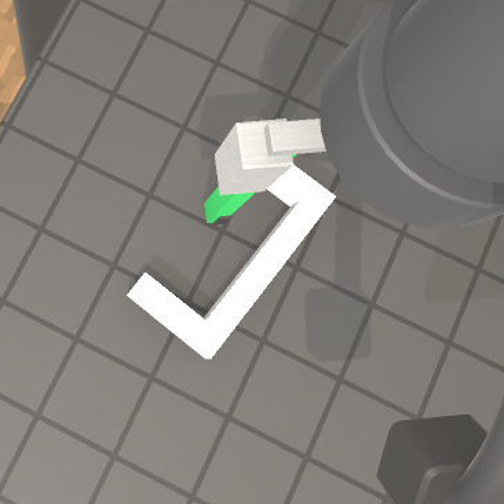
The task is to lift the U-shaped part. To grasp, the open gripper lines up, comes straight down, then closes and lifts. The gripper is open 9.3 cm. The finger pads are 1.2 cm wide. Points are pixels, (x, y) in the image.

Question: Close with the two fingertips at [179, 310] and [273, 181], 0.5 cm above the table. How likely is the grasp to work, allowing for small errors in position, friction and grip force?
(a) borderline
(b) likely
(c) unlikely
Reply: c
